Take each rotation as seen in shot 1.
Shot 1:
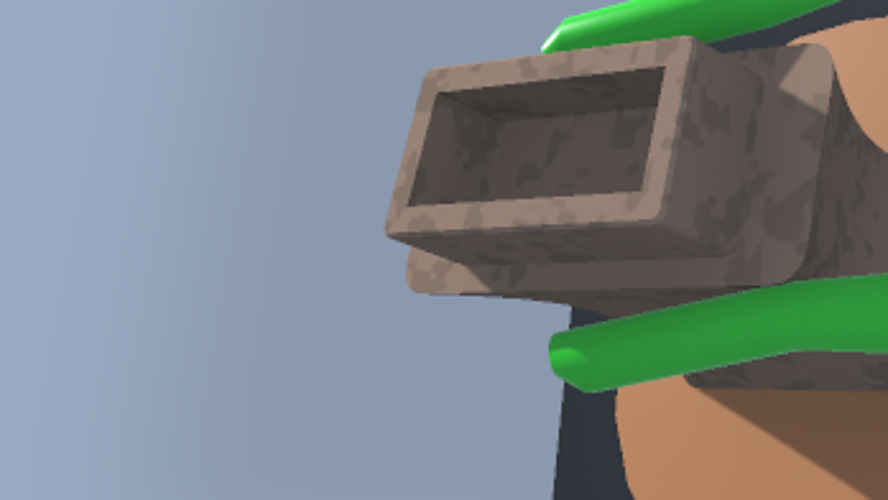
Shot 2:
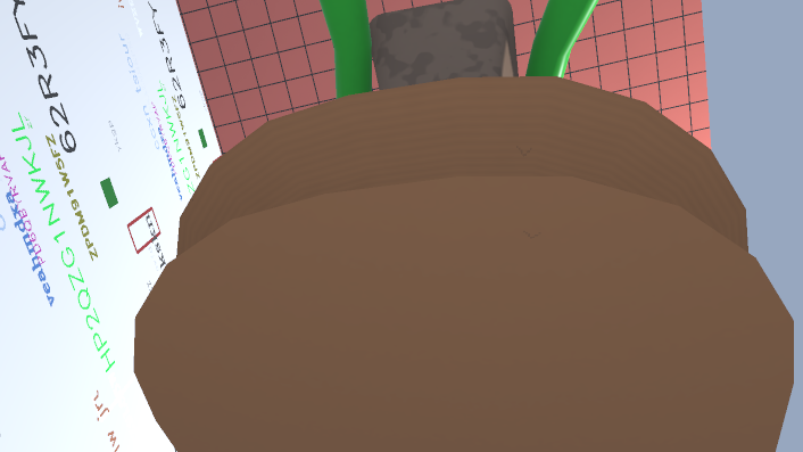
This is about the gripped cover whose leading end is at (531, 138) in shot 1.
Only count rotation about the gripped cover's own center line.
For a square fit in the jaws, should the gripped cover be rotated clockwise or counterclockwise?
Counterclockwise
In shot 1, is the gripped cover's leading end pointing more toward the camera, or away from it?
Toward
